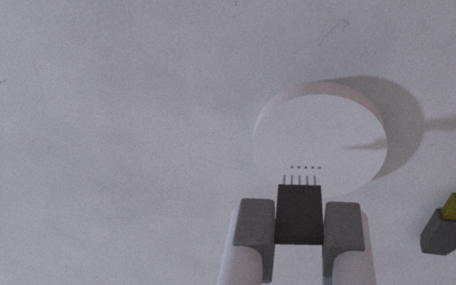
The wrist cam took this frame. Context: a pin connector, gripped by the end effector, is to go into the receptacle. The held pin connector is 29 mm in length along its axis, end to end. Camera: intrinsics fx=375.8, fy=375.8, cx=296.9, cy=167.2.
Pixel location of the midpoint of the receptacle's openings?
[305, 167]
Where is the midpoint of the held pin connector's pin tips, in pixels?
[299, 176]
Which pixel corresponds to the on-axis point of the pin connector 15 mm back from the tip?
[299, 206]
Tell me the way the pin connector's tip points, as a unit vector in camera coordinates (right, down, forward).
[0.01, -0.60, 0.80]
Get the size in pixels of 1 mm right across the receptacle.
2.7
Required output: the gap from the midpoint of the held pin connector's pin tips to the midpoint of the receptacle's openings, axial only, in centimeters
1.16
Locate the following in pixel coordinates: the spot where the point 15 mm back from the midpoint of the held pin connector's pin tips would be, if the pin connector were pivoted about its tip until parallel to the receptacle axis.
[298, 210]
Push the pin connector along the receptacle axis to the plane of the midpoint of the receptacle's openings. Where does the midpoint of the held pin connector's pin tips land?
[300, 153]
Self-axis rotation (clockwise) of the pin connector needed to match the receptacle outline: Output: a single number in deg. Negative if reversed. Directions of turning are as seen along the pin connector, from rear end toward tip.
-1.5
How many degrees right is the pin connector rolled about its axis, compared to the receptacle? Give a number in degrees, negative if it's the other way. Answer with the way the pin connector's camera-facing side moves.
1.5
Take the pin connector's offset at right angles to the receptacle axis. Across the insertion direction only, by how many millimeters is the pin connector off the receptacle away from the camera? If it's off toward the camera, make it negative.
-6.7 mm
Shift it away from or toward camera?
Away
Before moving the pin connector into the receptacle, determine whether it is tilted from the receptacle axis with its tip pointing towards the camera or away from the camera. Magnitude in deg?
6.2° away
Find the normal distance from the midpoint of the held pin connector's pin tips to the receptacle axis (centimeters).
0.71
